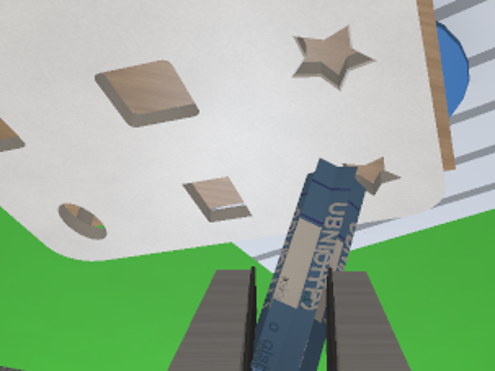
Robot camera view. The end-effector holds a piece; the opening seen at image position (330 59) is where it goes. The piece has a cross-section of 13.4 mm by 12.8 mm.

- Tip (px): (337, 176)
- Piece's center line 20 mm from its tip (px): (312, 258)
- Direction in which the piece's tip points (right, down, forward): [0.28, -0.80, 0.53]
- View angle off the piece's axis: 59°
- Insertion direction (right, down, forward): [0.00, -0.78, 0.63]
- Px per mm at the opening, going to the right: 4.9
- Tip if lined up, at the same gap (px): (332, 108)
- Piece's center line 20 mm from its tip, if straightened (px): (340, 257)
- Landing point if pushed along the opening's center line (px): (335, 128)
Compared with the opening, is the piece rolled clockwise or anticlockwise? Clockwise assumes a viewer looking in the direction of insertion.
Clockwise
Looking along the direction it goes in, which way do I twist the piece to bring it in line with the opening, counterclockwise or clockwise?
Twist it 17° counterclockwise.
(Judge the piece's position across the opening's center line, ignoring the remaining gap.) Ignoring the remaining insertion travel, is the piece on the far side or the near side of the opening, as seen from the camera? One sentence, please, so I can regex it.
It is on the far side.
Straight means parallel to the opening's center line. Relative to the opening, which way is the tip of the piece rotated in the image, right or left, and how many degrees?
Right, 17 degrees
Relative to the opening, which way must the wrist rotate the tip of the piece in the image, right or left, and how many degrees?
Left, 17 degrees
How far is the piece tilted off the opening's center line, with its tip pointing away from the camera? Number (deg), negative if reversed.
-4
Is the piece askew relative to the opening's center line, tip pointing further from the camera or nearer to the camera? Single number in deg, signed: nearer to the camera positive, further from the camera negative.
4
